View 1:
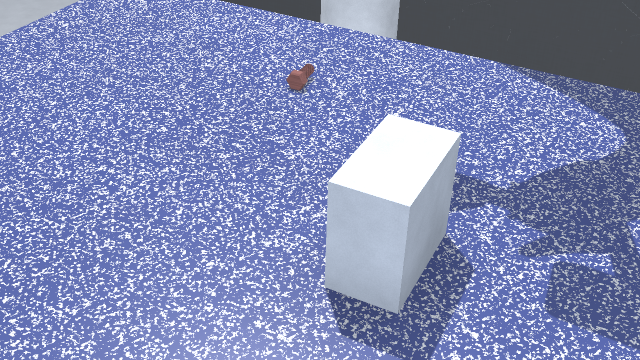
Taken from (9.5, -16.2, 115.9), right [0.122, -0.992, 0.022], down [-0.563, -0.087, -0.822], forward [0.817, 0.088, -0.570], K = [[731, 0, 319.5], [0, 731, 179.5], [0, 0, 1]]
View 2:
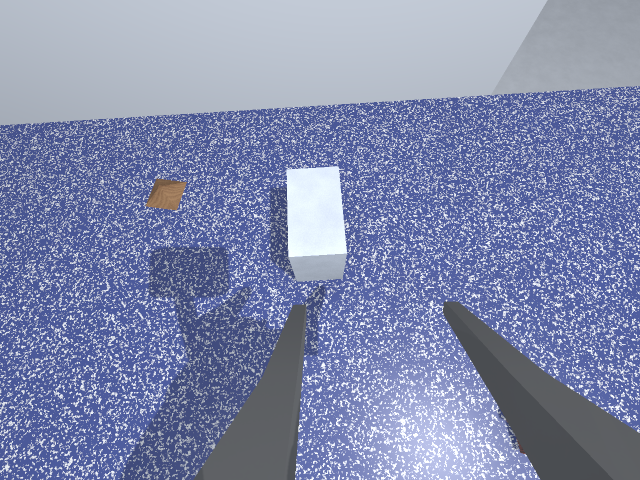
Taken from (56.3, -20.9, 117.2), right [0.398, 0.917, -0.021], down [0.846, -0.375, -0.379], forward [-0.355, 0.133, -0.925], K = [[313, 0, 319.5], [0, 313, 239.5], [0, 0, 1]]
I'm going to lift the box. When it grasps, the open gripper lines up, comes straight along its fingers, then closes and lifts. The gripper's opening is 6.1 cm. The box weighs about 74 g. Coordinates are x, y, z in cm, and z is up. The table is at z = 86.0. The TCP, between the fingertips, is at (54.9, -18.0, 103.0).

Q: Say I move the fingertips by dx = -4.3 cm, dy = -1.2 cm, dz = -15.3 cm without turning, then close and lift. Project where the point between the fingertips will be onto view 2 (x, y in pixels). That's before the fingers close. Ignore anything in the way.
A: (320, 300)

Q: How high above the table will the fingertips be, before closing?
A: 1.7 cm

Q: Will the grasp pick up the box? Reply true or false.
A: false

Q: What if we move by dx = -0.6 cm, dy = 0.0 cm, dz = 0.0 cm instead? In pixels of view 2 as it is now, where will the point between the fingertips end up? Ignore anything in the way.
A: (368, 294)

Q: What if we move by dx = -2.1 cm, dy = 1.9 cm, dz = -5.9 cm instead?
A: (373, 283)

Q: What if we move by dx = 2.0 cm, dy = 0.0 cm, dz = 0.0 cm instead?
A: (396, 352)

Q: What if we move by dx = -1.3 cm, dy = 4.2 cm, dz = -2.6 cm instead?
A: (425, 264)
